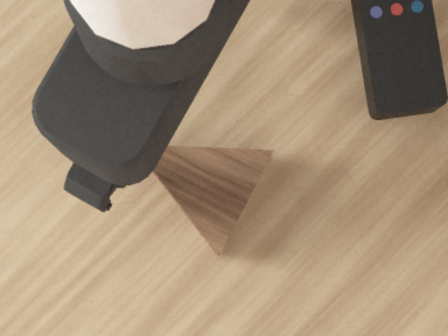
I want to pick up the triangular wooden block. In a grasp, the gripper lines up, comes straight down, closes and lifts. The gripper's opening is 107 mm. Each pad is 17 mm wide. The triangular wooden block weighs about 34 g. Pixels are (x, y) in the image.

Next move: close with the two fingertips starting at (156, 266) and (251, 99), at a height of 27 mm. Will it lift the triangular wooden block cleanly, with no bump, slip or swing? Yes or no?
No
